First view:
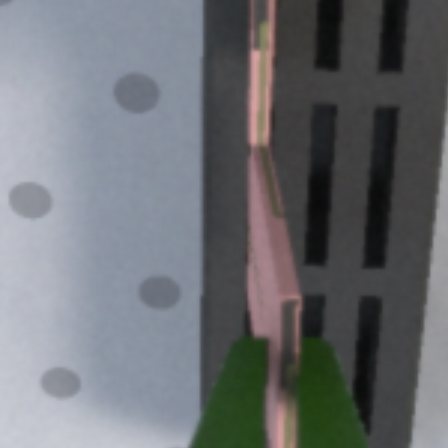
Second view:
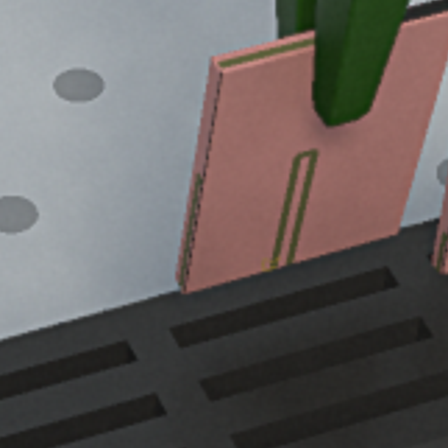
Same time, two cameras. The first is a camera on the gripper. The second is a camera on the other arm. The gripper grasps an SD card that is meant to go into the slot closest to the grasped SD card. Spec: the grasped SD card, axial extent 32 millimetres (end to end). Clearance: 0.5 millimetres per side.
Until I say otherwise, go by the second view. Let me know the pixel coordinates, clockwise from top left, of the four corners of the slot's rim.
(168, 327), (387, 265), (400, 286), (180, 349)
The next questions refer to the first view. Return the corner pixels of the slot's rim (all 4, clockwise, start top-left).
(249, 100), (275, 101), (269, 264), (245, 263)
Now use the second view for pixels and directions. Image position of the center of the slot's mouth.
(285, 306)
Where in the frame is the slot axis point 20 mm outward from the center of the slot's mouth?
(301, 162)
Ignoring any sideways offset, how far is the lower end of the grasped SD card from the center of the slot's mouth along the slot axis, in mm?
7.3 mm
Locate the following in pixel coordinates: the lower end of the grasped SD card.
(287, 257)
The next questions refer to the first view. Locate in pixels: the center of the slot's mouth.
(259, 185)
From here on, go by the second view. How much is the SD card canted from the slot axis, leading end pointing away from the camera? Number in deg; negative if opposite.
6
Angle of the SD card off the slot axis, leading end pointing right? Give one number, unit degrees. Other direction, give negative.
-4
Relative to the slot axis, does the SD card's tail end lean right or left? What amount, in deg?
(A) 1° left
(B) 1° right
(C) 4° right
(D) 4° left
C
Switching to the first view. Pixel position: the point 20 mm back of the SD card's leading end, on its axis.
(274, 319)
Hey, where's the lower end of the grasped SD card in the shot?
(257, 220)
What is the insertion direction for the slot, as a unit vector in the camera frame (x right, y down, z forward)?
[0.01, -0.50, 0.86]
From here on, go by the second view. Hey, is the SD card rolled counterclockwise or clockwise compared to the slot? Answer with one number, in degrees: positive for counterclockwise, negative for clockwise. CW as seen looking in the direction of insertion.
1
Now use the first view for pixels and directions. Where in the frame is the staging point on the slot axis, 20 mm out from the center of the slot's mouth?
(253, 278)
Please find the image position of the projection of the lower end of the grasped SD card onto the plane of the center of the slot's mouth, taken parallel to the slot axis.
(259, 188)
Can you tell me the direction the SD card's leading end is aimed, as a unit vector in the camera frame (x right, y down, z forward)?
[-0.12, -0.49, 0.86]
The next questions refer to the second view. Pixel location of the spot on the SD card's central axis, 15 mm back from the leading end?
(309, 158)
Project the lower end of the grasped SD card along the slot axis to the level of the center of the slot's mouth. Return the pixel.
(281, 307)
